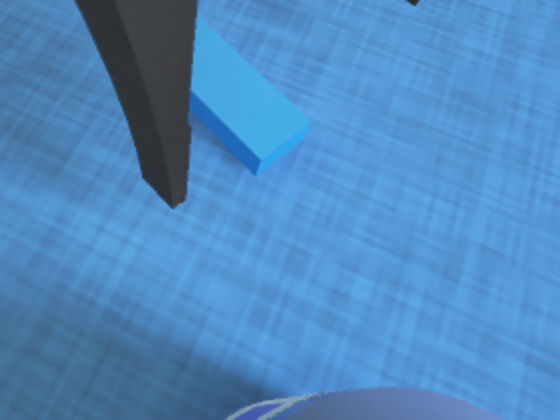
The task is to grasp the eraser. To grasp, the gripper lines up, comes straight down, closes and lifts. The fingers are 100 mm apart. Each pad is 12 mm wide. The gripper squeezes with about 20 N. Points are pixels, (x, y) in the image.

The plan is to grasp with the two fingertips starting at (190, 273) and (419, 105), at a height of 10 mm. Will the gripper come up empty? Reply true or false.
true
